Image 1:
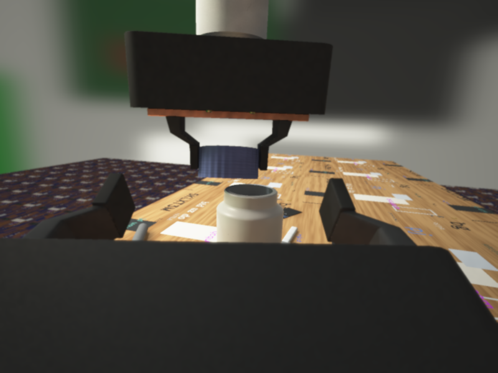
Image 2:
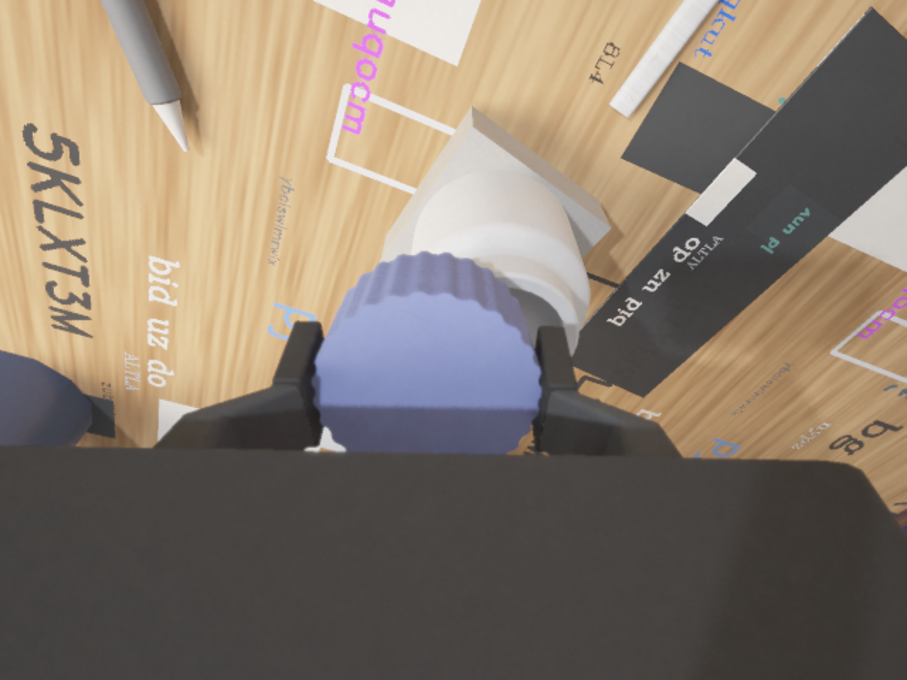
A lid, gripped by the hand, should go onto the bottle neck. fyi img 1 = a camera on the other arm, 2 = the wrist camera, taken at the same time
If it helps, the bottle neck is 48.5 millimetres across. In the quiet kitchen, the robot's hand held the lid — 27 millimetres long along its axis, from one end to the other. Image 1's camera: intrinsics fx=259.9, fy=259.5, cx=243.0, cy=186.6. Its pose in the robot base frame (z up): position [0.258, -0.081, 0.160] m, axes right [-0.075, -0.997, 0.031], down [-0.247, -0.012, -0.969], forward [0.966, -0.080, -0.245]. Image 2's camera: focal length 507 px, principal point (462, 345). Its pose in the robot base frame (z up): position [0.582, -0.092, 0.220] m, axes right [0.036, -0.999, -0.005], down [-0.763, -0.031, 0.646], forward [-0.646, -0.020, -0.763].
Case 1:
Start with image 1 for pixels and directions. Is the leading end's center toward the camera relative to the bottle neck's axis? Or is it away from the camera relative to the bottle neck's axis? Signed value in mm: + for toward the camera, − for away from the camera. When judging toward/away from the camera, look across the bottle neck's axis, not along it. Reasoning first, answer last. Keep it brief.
Image 1: leading end at (228, 177), bottle neck at (250, 189)
Image 2: leading end at (431, 343), bottle neck at (499, 341)
Let g be the gap along the axis, d the offset away from image 1's camera, and s the offset to the right in image 1
s ≈ -20.7 mm
In image 1 it looks 10.1 mm out along the axis: 0.97 g + 0.25 d + 0.01 s = 10.1
In image 2 it looks -1.1 mm out along the axis: 0.64 g - 0.75 d + 0.16 s = -1.1
Solving: g = 9.3 mm, d = 5.0 mm
So: -5.0
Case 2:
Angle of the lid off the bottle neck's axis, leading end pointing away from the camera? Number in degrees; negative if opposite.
-11
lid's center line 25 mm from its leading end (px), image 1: (229, 150)
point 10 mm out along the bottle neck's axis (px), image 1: (251, 178)
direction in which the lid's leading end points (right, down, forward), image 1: [-0.03, 1.00, 0.05]
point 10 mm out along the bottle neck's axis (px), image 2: (501, 363)
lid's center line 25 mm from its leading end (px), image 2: (428, 393)
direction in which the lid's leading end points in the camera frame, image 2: [-0.02, -0.49, 0.87]
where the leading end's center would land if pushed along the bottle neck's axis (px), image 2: (433, 322)
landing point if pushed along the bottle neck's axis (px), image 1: (228, 187)
